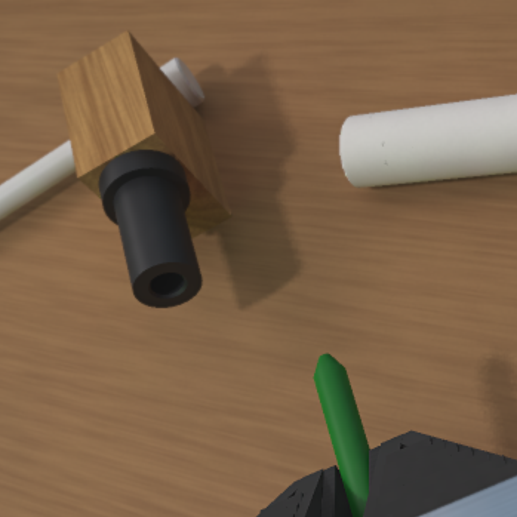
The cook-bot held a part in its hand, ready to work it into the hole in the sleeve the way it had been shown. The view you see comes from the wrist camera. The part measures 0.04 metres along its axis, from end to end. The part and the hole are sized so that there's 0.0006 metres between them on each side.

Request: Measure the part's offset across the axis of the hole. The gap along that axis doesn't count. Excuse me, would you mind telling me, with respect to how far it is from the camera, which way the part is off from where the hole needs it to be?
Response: Too near the camera

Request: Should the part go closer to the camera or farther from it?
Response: Farther

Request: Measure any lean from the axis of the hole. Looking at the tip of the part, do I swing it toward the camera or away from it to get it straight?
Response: Away

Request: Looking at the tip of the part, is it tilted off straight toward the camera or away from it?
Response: Toward

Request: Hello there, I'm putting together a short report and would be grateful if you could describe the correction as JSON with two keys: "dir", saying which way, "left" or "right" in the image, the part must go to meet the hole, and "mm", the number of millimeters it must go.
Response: {"dir": "left", "mm": 21.0}

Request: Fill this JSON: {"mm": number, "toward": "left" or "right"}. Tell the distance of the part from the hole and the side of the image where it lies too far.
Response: {"mm": 21.0, "toward": "right"}

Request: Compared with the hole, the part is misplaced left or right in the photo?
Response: Right
